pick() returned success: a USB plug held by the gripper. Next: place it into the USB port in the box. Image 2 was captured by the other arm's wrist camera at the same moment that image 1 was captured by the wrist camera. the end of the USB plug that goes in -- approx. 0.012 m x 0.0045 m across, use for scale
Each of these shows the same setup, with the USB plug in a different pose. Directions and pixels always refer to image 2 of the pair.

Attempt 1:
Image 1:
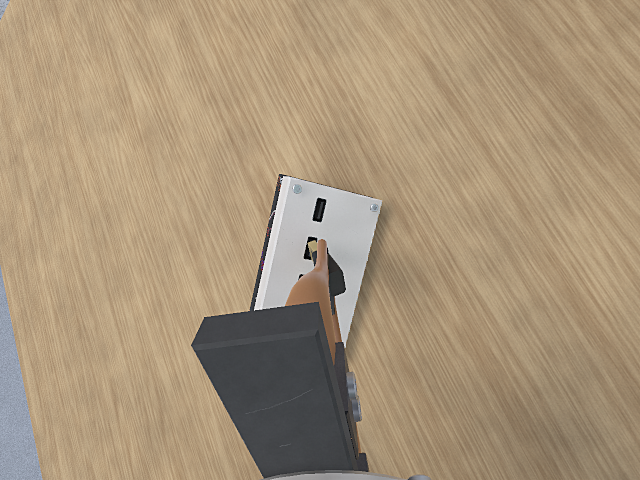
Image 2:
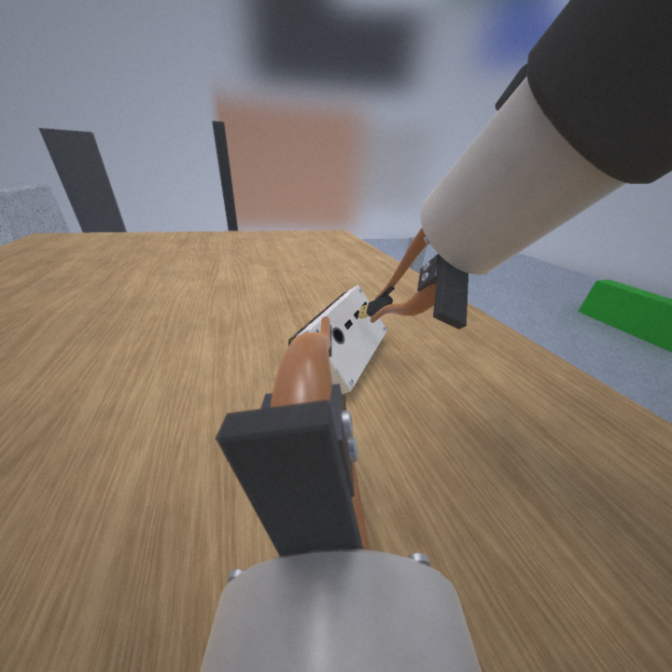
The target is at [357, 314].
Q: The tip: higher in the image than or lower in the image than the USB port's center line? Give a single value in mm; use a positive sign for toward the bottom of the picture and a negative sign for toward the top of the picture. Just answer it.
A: 0.3
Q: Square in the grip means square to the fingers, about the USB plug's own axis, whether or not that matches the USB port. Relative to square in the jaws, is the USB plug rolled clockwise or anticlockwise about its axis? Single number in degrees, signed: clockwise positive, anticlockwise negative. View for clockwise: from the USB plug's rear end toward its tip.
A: 0
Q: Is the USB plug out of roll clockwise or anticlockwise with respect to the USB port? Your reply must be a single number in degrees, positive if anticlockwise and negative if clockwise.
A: 29
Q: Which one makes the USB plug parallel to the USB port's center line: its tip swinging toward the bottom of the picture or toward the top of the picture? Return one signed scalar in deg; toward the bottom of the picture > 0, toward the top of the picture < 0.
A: 6
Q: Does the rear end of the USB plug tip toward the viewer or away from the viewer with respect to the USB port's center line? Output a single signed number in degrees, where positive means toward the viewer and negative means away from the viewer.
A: 12

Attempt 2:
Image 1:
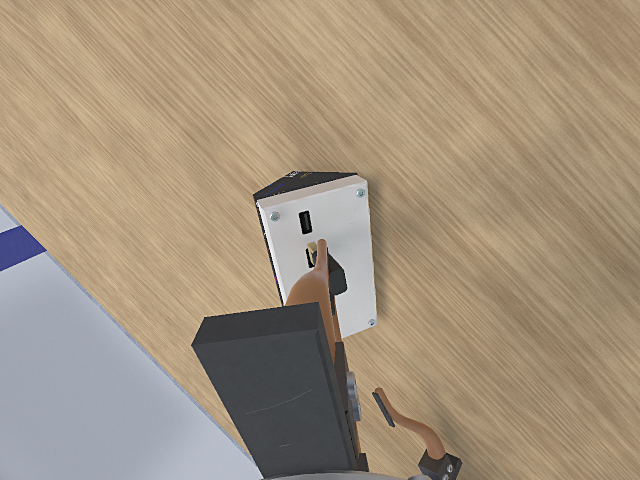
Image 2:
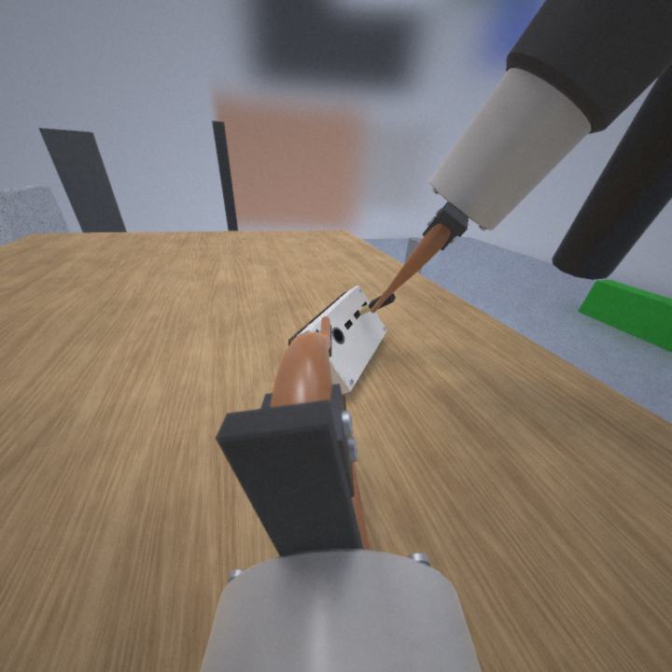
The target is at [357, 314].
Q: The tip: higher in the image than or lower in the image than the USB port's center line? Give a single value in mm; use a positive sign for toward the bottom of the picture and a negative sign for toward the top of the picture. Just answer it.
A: -0.9
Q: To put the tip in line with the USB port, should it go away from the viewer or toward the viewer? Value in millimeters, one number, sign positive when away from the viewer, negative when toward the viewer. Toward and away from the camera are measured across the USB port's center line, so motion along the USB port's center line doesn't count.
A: -5.4
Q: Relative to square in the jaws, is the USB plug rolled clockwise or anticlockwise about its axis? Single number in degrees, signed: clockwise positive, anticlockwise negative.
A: 0
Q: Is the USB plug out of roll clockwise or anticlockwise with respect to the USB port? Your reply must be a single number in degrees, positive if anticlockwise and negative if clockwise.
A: 2
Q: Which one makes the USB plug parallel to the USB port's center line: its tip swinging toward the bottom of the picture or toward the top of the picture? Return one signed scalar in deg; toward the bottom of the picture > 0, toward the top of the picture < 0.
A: 2
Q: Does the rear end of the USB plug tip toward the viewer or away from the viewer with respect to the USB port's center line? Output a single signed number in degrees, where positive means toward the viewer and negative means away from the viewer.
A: -2

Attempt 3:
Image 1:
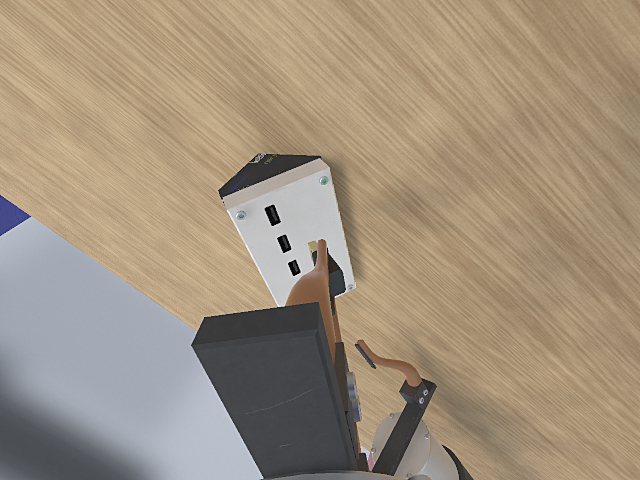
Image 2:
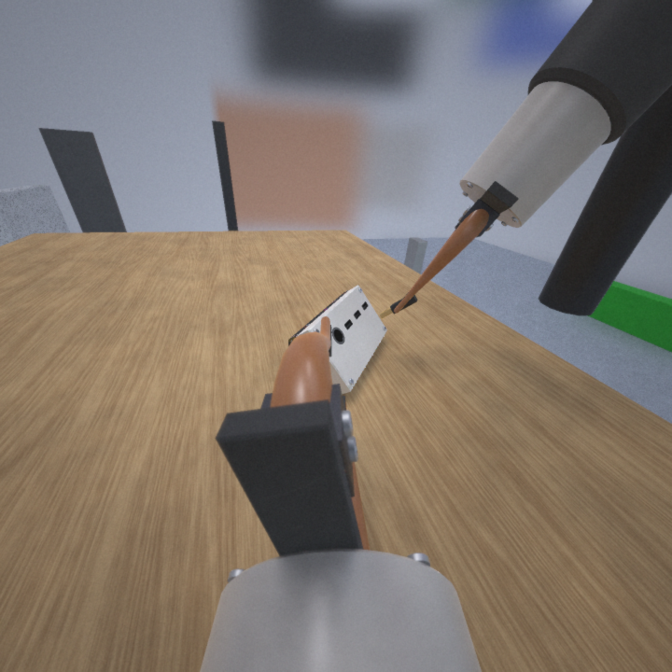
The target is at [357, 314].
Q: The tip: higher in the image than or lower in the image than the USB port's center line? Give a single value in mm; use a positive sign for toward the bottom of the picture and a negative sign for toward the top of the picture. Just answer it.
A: 11.3
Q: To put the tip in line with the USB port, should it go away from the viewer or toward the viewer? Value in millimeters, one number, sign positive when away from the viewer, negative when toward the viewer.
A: -6.3
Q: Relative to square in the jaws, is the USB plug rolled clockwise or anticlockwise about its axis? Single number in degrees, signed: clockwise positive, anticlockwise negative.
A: 0
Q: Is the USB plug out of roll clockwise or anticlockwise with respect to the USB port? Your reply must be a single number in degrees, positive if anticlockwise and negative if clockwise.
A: -7
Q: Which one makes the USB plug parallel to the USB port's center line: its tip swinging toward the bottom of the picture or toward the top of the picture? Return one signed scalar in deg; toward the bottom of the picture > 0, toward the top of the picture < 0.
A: -2
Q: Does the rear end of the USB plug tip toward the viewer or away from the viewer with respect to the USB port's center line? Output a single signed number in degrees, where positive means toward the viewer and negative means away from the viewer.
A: -11
